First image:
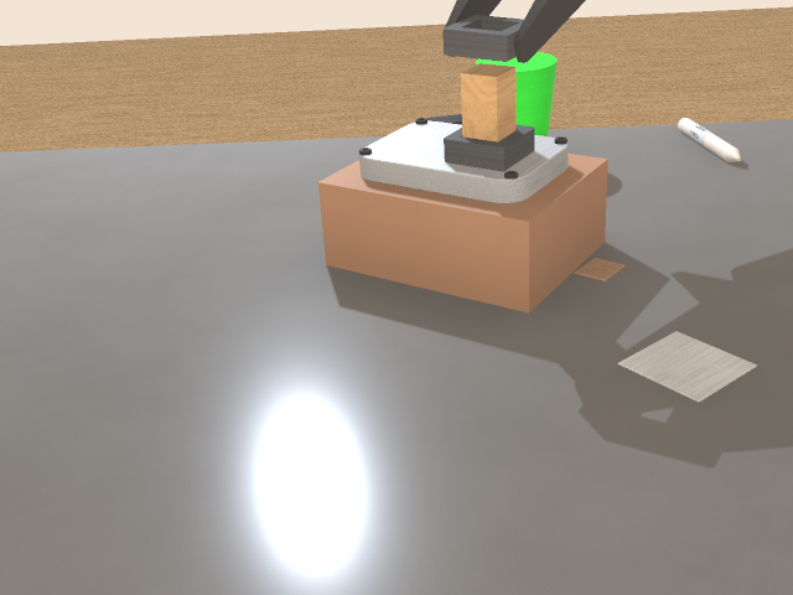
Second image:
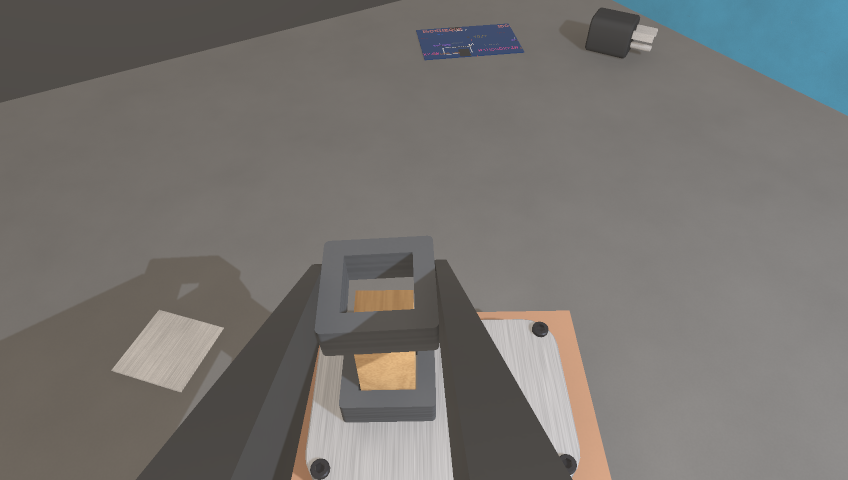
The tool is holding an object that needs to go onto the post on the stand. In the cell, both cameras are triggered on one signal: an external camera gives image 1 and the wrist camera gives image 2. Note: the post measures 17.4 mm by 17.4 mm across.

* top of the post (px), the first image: (488, 69)
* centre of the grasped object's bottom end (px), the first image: (490, 50)
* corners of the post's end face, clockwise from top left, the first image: (460, 73), (480, 63), (515, 66), (496, 76)
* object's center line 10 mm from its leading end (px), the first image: (490, 26)
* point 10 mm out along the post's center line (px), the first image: (487, 46)
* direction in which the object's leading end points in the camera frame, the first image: [0.03, 0.89, 0.46]
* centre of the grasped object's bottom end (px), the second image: (381, 305)
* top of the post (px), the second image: (383, 314)
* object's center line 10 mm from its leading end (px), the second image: (378, 283)
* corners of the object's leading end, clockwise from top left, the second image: (330, 265), (433, 260), (439, 350), (321, 357)
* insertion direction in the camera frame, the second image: [0.01, 0.68, 0.73]
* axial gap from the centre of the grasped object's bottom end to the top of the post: 0.8 cm
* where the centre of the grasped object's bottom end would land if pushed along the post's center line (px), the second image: (383, 321)
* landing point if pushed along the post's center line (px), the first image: (490, 68)

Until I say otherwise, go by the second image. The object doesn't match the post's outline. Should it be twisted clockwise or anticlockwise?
clockwise

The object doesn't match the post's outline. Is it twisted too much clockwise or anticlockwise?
anticlockwise

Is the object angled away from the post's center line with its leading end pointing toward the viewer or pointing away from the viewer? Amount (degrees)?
away, 1 degree

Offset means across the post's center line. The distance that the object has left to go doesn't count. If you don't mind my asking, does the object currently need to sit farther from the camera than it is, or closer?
farther

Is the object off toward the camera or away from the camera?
toward the camera

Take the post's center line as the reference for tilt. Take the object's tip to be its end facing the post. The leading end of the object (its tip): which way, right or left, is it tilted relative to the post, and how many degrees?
Right, 2°

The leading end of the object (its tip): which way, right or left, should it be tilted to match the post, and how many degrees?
Left, 2°
